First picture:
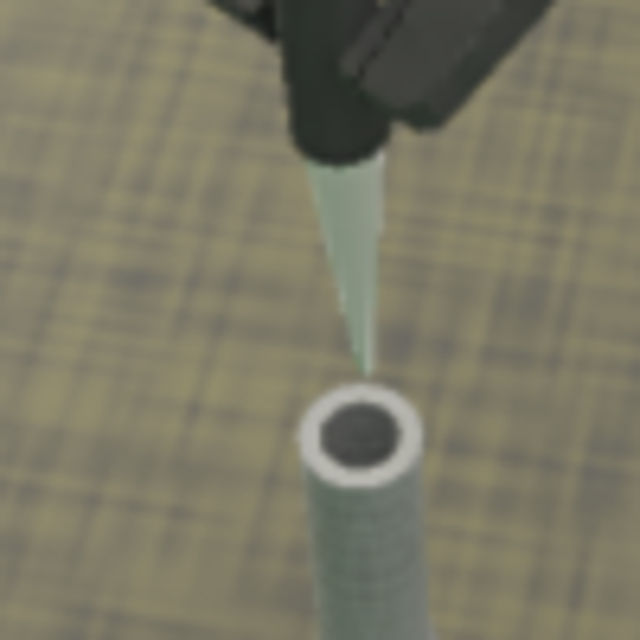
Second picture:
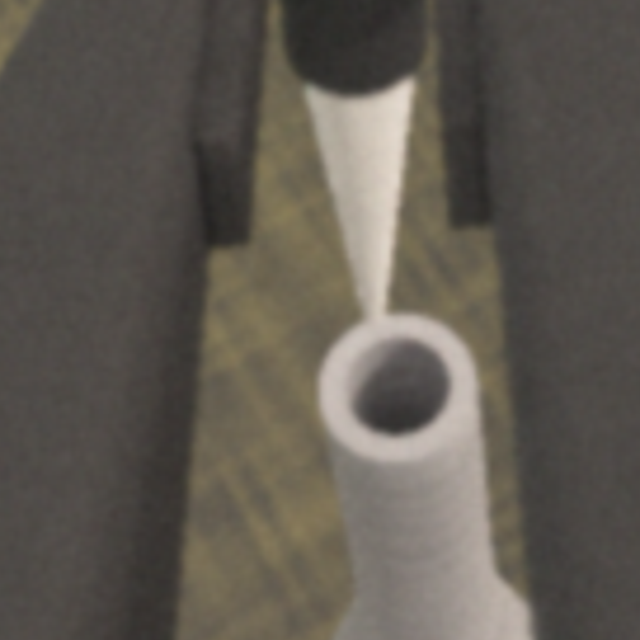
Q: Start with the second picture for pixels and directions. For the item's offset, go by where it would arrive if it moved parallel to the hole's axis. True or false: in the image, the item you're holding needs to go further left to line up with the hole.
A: False
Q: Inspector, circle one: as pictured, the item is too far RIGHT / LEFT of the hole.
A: Left
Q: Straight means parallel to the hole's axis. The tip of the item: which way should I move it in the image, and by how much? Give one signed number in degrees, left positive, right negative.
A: -2°
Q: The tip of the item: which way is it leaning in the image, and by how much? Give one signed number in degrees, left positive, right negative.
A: 2°
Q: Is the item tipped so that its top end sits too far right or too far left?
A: right
